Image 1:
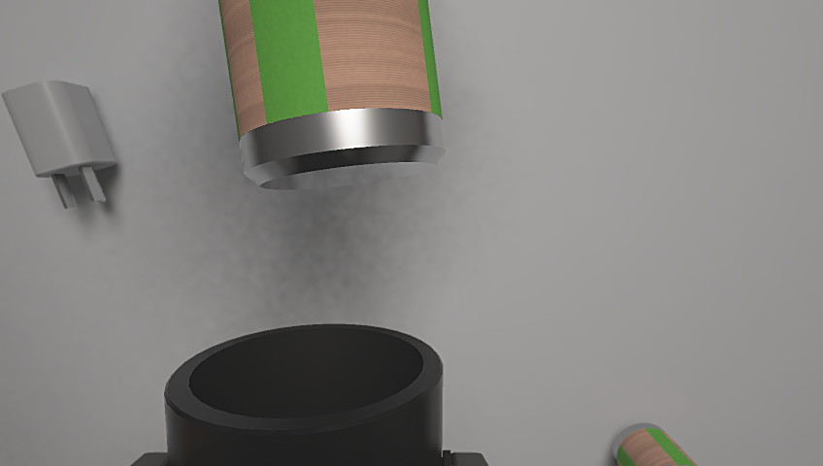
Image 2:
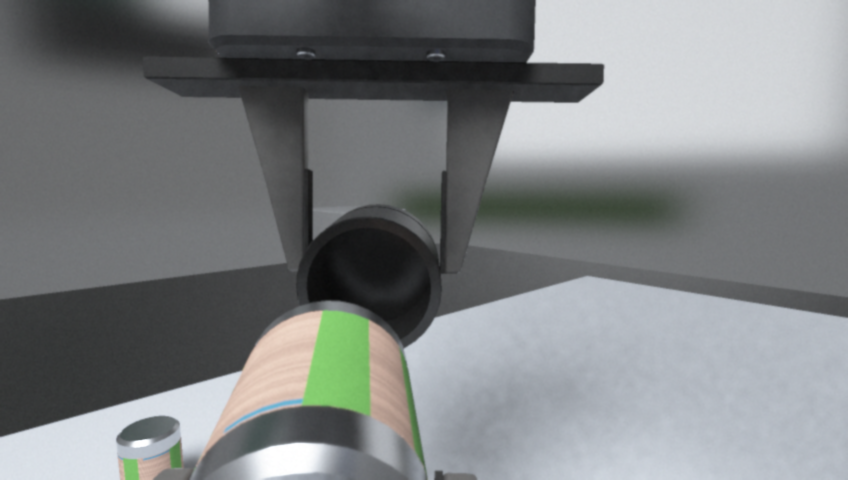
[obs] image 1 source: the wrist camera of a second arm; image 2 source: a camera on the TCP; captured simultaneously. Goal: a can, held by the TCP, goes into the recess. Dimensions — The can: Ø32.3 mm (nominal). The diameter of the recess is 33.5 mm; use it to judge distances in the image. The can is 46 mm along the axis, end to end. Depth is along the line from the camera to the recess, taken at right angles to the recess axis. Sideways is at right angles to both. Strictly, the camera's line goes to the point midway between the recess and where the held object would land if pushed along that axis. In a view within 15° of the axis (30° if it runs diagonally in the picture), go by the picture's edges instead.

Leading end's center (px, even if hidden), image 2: (330, 368)
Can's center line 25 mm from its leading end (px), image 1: (329, 22)

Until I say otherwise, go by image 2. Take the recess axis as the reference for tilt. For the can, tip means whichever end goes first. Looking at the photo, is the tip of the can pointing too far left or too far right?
It's pointing too far left.

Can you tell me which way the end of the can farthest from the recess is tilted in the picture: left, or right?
Right
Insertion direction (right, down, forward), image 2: [0.01, -0.21, 0.98]
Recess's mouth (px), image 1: (312, 361)
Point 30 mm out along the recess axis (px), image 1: (307, 160)
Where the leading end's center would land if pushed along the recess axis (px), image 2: (351, 320)

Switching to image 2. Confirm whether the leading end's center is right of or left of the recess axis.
Left

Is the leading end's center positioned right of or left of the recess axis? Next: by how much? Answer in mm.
Left, 1.1 mm
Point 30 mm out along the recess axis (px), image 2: (350, 333)

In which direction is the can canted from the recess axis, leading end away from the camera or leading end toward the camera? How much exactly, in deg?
0°
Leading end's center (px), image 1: (349, 177)
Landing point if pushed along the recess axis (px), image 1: (352, 341)

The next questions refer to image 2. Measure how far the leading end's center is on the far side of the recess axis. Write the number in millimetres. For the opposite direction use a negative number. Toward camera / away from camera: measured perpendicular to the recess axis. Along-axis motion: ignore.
10.1

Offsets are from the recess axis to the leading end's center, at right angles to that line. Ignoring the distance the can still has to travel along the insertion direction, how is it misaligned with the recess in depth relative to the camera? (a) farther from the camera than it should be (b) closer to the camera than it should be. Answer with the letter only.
a
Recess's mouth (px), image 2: (368, 289)
